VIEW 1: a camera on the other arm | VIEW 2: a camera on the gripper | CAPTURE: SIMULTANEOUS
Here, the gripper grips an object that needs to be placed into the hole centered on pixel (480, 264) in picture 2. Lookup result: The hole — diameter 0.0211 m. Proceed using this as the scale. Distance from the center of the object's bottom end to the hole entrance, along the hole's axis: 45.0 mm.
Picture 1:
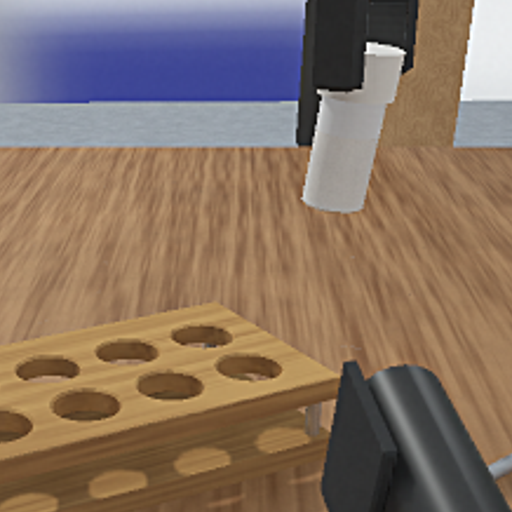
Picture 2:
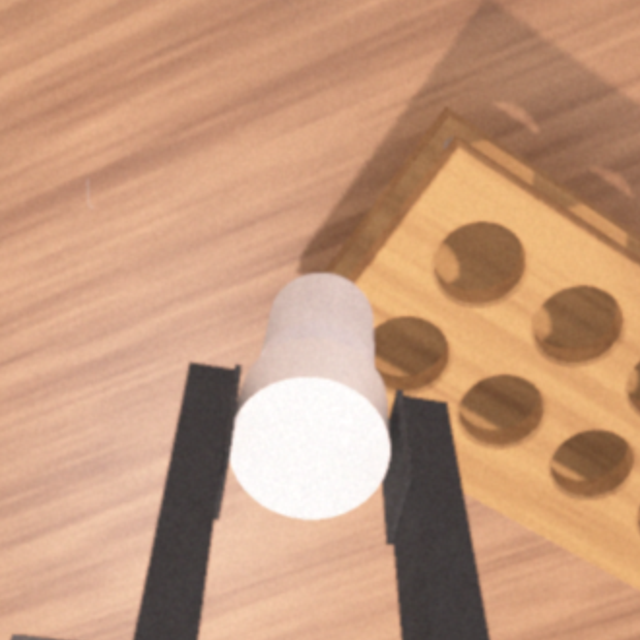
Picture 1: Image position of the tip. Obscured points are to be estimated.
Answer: (331, 205)
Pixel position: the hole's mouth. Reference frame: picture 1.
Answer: (249, 366)
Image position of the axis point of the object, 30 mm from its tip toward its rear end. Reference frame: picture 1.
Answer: (351, 111)
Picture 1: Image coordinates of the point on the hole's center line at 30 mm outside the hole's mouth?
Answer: (255, 278)
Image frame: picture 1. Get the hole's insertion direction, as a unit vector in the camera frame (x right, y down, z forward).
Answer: [0.03, 0.88, 0.48]
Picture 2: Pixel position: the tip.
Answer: (321, 319)
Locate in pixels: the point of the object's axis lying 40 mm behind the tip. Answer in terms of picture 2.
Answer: (311, 421)
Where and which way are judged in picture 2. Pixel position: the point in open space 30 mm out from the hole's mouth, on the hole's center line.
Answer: (498, 329)
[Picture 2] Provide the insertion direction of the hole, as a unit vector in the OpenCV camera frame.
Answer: [0.02, -0.47, 0.88]
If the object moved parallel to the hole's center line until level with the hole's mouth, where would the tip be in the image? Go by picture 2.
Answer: (323, 223)
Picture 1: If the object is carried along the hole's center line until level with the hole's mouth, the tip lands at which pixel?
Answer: (319, 333)
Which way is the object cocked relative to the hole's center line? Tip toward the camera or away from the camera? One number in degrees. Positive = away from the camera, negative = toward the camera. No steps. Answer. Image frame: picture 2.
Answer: 6
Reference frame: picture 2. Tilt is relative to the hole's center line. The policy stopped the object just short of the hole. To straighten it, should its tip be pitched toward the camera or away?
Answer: Its tip should be pitched toward the camera.
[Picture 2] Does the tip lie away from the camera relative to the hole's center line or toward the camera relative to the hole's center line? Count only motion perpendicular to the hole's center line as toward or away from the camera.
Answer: Toward
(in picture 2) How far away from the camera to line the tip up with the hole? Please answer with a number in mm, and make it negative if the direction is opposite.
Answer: 16
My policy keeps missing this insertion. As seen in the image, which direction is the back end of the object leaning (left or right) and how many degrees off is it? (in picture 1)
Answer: Right, 6 degrees
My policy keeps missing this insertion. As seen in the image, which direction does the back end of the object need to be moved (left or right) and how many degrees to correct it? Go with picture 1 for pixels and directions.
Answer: Left, 6 degrees
